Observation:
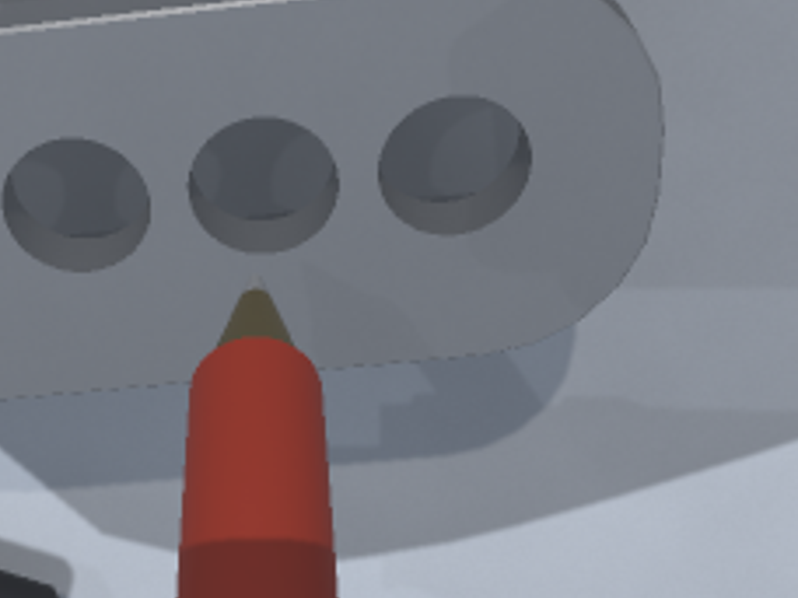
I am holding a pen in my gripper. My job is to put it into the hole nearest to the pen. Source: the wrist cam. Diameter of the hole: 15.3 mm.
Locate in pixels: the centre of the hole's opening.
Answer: [263, 187]
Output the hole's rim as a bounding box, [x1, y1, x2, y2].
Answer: [187, 117, 338, 254]
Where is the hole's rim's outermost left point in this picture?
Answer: [188, 191]
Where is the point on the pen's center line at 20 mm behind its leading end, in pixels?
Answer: [255, 398]
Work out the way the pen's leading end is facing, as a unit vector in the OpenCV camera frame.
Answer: [0.03, -0.58, 0.81]
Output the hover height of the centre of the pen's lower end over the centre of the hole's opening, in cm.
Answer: 1.70
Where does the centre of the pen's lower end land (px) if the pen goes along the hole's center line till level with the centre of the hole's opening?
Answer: [252, 193]
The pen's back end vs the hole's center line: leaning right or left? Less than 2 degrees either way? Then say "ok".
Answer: ok
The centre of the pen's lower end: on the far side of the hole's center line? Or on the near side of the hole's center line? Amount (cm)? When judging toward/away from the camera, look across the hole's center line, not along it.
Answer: 0.06 cm to the far side
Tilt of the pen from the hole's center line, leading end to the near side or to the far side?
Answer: Far side
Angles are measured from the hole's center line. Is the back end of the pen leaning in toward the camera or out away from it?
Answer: toward
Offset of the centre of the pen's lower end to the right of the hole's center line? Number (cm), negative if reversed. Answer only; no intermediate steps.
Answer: -0.11
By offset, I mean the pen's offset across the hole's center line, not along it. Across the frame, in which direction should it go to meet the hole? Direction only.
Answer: right
